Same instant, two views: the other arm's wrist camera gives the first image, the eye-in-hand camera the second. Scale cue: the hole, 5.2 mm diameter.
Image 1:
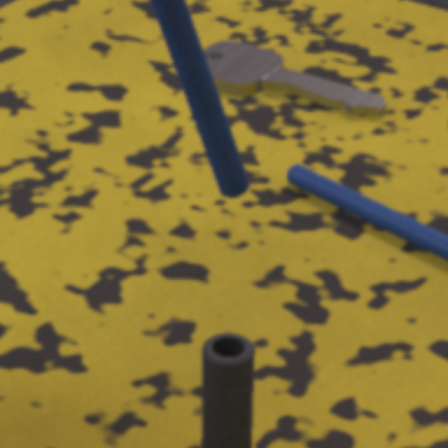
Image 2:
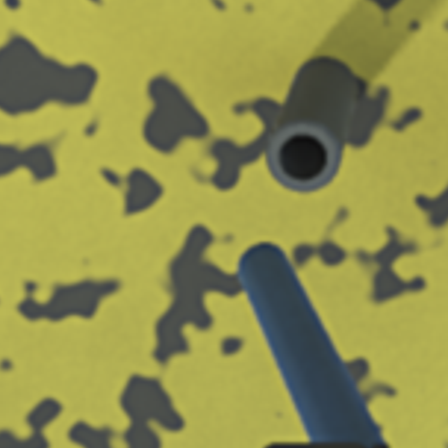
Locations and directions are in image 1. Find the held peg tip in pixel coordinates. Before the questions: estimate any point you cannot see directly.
(236, 191)

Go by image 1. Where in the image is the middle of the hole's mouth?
(228, 347)

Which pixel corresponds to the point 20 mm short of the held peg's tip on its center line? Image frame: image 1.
(195, 77)

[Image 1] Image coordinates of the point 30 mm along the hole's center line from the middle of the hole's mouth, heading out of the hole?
(231, 178)

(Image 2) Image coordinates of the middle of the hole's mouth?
(302, 157)

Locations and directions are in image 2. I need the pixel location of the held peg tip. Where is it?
(261, 263)

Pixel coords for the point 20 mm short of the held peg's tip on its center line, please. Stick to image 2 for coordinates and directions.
(309, 363)

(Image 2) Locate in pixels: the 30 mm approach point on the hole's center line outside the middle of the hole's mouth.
(266, 273)

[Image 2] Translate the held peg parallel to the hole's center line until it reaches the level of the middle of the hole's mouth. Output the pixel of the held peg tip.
(296, 157)

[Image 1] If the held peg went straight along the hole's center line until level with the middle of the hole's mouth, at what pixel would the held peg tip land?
(232, 346)

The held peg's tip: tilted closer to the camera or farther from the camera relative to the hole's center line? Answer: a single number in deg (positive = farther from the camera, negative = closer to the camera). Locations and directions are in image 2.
6.5

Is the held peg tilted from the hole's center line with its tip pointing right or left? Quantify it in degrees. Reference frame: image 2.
16.6° left

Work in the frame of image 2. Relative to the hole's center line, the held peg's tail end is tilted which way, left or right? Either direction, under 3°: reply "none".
Right
